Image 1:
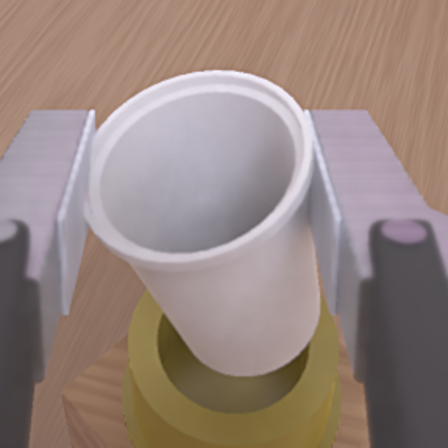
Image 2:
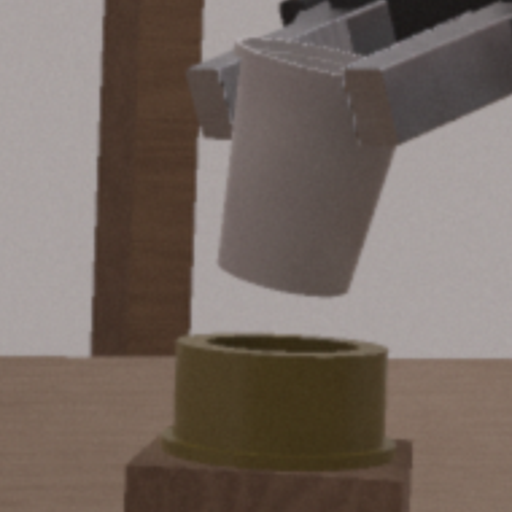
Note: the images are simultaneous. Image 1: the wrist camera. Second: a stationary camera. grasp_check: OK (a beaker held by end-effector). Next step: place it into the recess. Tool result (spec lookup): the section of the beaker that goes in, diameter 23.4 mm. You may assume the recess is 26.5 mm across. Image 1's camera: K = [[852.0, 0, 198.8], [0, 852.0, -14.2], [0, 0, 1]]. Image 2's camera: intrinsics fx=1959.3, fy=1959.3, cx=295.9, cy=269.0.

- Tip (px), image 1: (249, 306)
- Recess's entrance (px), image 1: (233, 337)
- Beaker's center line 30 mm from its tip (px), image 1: (206, 193)
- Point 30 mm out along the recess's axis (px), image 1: (237, 229)
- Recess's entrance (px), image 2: (282, 344)
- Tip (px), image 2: (283, 275)
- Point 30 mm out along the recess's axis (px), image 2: (290, 169)
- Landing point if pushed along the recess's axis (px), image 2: (280, 342)
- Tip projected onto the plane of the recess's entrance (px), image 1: (247, 345)
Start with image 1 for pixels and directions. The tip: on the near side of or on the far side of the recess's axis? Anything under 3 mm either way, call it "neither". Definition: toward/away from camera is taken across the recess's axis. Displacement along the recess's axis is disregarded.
neither
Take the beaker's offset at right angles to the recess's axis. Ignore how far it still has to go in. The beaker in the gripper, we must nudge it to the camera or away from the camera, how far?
Away from the camera, 1.2 mm.
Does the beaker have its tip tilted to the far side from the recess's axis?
Yes
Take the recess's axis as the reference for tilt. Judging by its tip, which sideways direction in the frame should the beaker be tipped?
Left
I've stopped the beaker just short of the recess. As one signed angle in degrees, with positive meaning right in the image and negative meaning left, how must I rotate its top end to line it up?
13.6°
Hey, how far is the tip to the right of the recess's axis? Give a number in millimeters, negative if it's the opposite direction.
2.5
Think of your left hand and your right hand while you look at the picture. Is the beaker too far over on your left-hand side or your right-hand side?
It's too far over on the right-hand side.
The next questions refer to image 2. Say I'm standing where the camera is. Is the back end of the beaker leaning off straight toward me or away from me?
Toward
